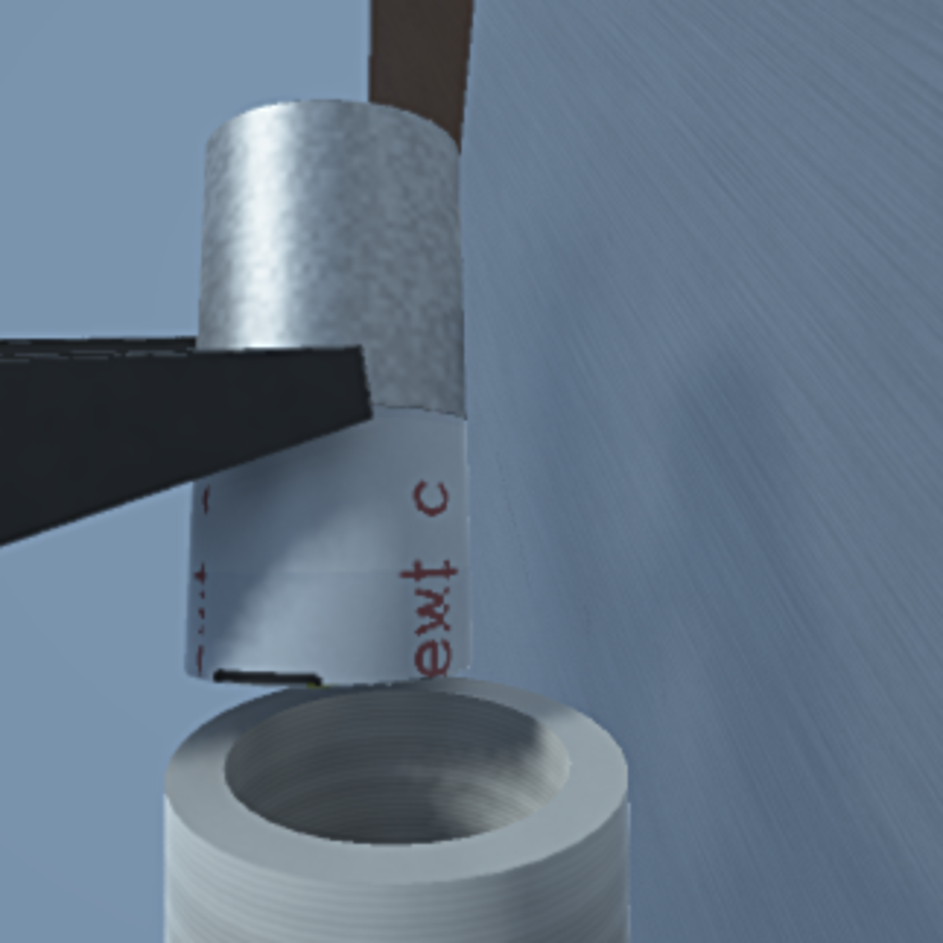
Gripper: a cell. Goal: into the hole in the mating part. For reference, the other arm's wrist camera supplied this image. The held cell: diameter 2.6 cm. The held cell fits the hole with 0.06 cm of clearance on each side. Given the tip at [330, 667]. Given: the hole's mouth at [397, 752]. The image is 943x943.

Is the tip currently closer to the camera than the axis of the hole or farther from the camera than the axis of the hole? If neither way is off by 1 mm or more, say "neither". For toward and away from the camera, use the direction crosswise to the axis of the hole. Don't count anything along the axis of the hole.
farther

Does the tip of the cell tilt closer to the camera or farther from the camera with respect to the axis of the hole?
closer

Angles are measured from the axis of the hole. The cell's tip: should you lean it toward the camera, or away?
away

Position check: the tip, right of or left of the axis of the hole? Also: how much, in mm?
5.6 mm left

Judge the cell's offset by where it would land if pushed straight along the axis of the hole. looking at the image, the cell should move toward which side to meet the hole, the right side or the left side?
the right side
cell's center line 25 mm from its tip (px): [332, 395]
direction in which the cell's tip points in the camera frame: [0.01, 0.97, -0.23]
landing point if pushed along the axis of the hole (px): [331, 706]
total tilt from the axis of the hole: 11.3 degrees
